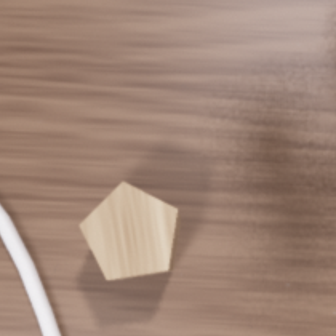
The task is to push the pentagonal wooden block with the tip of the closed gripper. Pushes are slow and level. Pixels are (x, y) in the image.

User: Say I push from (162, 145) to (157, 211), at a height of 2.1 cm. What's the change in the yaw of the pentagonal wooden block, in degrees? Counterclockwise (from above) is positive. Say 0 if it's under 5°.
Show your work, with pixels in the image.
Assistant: In the image, it goes mostly down.
The center of mass is at (136, 236).
The push's line passes right of the center of mass.
Pushing down, right of the center of mass, turns it clockwise.
Answer: -17
